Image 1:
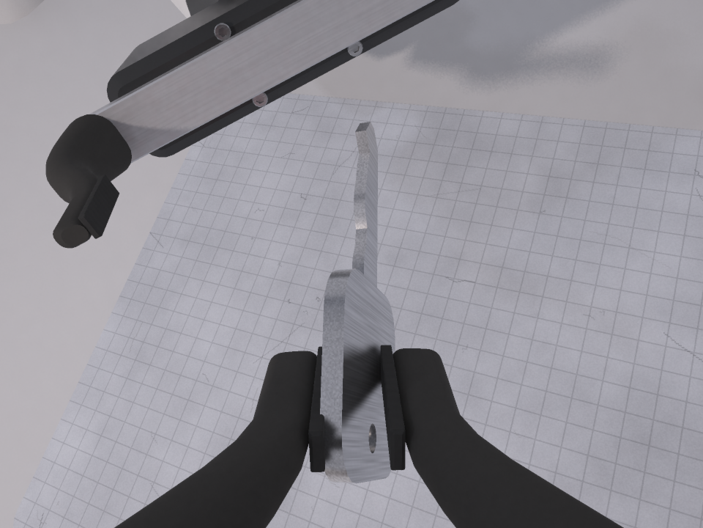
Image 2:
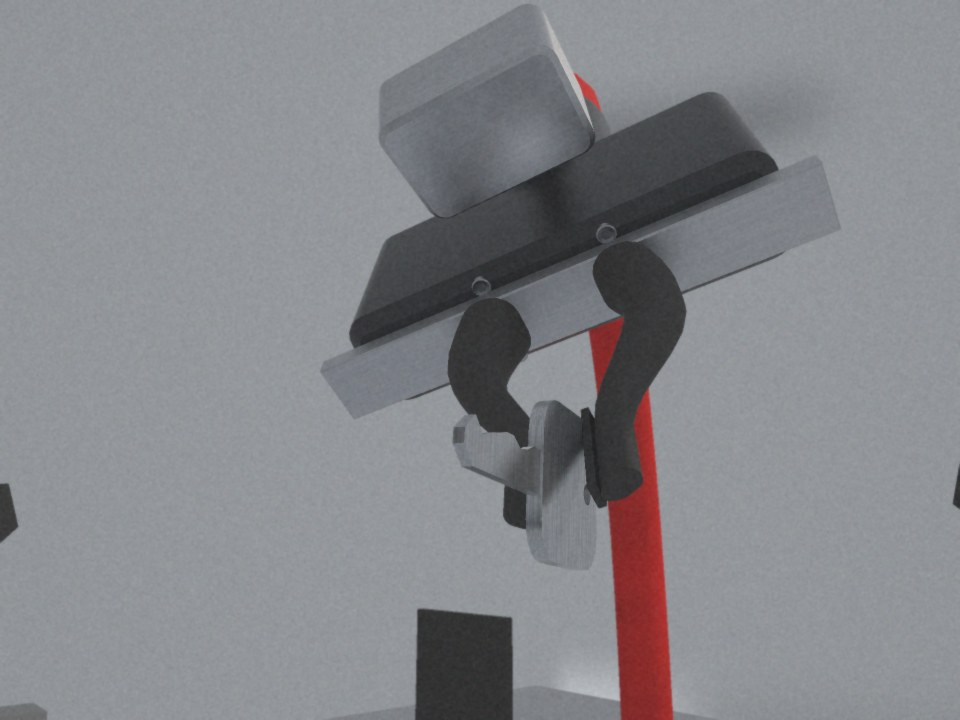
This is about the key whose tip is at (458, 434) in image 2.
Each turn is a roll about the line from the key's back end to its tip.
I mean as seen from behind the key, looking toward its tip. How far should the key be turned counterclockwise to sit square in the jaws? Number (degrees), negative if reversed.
-16.8
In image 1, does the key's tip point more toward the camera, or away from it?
away
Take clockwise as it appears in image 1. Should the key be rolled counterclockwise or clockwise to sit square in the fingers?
clockwise
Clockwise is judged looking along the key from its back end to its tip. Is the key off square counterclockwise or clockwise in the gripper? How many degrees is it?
counterclockwise, 16.8 degrees
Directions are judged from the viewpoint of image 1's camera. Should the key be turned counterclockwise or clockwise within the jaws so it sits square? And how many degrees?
clockwise, 16.8 degrees
